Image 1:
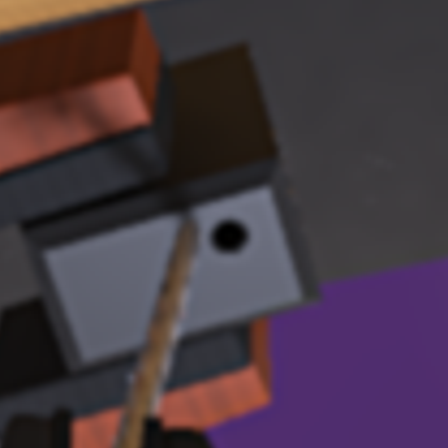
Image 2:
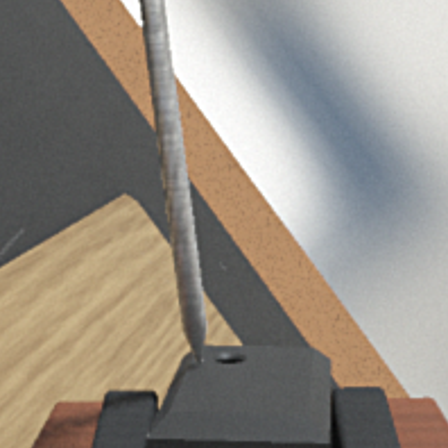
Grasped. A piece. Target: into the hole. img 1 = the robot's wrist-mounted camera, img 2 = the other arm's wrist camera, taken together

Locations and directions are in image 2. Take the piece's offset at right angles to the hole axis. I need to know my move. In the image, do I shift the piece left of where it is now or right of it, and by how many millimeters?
Right of it, 3.4 mm
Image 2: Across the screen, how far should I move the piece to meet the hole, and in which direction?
3.4 mm to the right
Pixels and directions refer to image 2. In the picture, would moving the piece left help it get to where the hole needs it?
No
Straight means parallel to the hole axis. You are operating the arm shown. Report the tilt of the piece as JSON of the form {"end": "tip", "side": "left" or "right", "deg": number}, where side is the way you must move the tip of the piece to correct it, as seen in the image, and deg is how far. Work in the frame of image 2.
{"end": "tip", "side": "left", "deg": 6}
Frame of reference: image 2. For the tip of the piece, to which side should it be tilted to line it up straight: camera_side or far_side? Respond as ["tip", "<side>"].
["tip", "camera_side"]
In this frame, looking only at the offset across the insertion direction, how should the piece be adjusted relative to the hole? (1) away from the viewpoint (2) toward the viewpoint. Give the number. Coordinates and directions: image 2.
1
